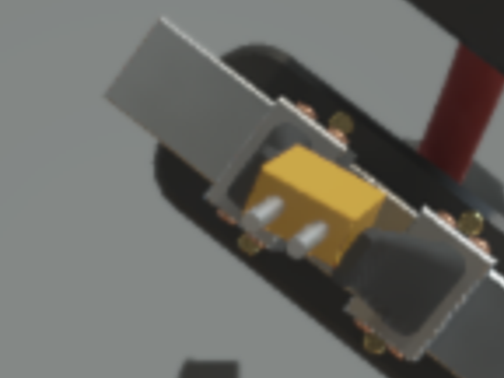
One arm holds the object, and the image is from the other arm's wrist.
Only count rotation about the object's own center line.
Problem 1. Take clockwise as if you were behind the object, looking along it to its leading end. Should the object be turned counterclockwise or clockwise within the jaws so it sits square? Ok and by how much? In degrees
counterclockwise, 8.9°
